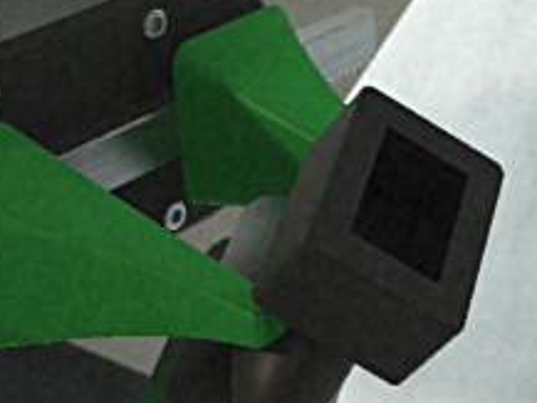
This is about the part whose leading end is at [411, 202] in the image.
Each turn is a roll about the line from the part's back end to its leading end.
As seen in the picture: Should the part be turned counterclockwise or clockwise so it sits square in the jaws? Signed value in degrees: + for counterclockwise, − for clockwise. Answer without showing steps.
-31
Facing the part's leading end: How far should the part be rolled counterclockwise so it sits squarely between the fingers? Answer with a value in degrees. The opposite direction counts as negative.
-31
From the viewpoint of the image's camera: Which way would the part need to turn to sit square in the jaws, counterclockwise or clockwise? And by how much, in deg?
31° clockwise
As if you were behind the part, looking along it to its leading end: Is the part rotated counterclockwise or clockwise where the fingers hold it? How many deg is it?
31° clockwise
